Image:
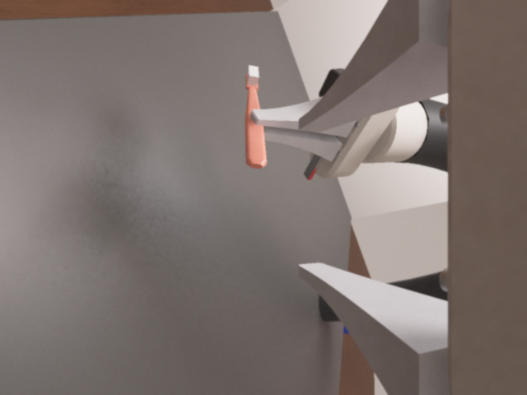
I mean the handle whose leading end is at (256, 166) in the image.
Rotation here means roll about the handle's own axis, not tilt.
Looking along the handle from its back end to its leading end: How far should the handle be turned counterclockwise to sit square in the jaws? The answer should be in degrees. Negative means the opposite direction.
6

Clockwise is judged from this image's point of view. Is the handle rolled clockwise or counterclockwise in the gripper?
counterclockwise

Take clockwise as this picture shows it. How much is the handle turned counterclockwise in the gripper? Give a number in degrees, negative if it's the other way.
6
